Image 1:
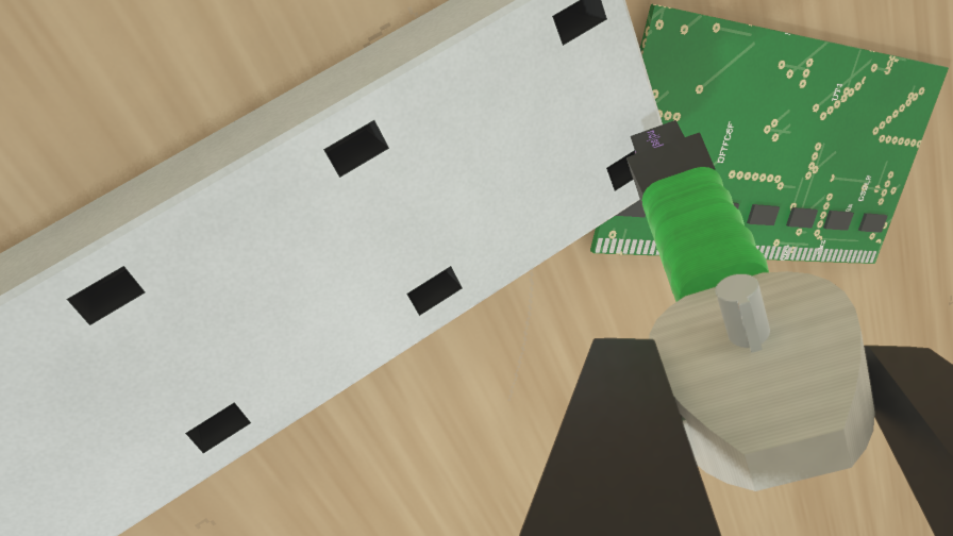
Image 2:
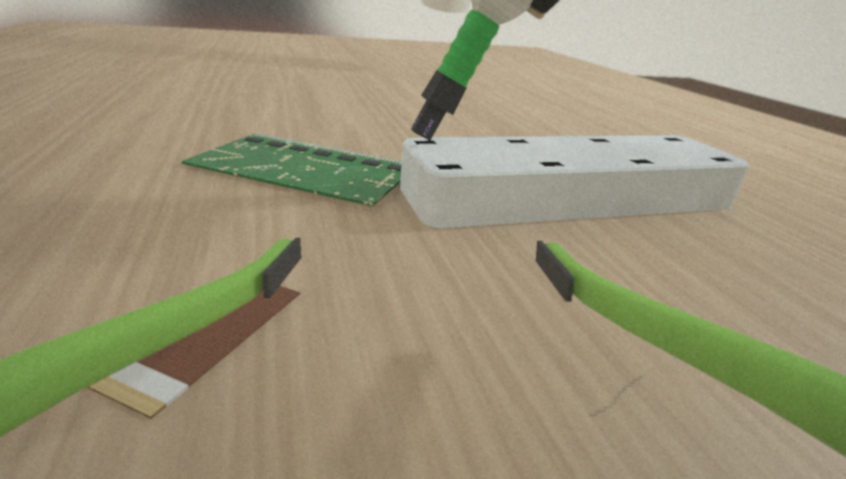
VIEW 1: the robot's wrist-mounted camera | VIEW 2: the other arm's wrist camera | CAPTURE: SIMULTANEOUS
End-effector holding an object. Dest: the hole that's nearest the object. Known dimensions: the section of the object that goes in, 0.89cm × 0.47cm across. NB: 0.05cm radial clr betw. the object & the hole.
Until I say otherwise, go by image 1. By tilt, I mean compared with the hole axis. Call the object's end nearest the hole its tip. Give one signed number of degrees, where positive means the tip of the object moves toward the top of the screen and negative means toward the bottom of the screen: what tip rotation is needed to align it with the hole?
-19
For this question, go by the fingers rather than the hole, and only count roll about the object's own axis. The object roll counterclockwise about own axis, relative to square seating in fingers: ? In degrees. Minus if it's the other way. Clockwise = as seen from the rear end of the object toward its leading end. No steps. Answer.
24
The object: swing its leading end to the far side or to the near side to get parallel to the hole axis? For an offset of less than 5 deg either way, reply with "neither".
near side
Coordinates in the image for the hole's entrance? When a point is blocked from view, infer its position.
(630, 167)
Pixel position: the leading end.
(655, 138)
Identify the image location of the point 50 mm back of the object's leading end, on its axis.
(722, 289)
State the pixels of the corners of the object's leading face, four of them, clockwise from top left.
(631, 135), (674, 120), (680, 140), (637, 155)
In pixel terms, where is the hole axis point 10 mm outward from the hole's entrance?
(660, 181)
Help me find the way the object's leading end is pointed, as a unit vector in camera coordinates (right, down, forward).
[0.01, -0.55, 0.83]
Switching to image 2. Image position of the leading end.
(420, 135)
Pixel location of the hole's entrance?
(425, 142)
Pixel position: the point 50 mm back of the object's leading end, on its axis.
(481, 24)
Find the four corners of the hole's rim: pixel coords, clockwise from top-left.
(413, 140), (433, 140), (437, 144), (416, 144)
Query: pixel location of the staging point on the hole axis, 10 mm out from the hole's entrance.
(427, 120)
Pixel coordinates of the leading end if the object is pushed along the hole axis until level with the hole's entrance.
(419, 146)
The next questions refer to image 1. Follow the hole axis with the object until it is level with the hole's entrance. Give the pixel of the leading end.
(640, 132)
